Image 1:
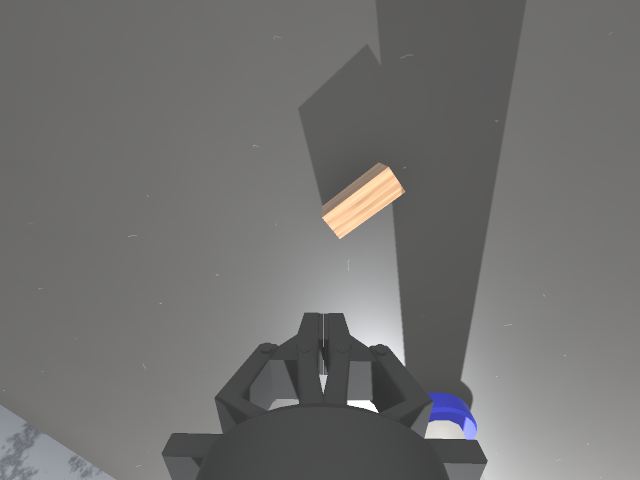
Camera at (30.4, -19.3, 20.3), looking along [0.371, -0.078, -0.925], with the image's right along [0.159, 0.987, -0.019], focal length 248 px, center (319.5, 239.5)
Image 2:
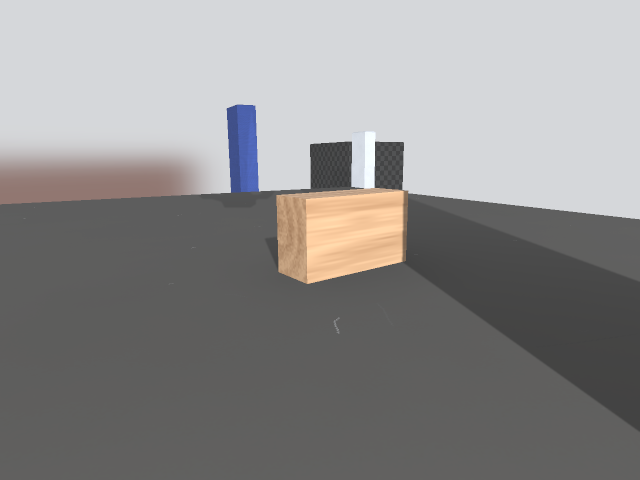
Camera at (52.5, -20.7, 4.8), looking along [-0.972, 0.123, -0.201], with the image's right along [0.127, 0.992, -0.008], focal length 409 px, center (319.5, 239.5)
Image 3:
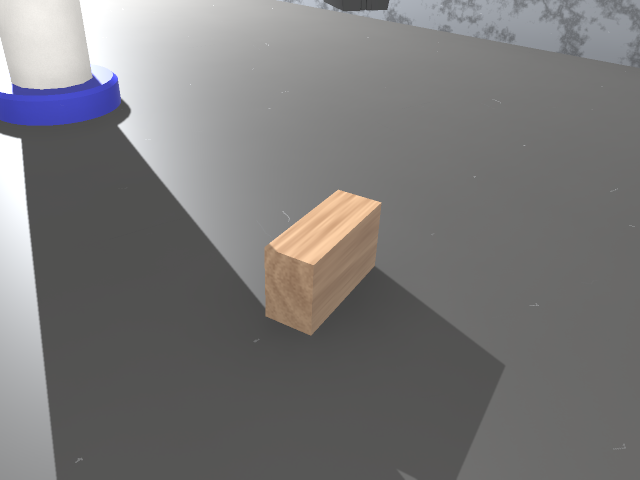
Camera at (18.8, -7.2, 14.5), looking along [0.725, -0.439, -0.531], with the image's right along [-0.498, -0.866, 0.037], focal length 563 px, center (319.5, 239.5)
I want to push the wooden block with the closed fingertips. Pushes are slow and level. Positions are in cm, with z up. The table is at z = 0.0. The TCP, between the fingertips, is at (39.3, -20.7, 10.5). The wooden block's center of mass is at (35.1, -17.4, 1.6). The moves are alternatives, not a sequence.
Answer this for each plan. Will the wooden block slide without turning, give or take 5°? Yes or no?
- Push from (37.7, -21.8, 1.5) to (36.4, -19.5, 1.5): Yes
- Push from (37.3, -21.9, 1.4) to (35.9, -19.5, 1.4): Yes
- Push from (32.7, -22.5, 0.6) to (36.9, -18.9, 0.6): No
